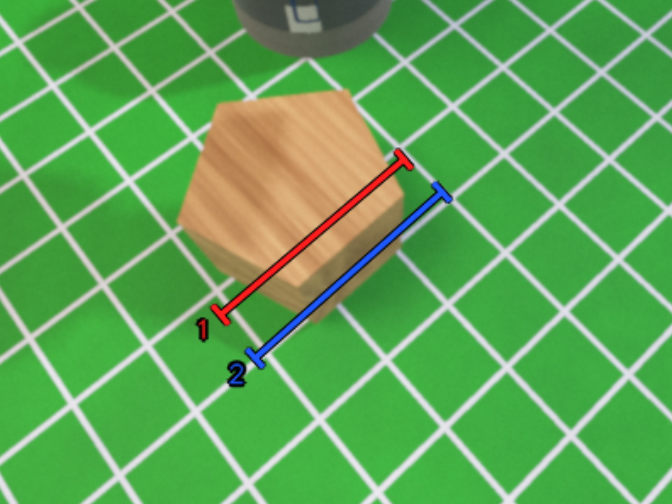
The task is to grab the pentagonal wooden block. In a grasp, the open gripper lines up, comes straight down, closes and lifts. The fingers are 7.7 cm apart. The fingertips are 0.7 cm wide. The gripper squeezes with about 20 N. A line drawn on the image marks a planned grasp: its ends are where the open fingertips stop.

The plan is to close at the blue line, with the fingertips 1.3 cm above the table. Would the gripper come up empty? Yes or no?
No
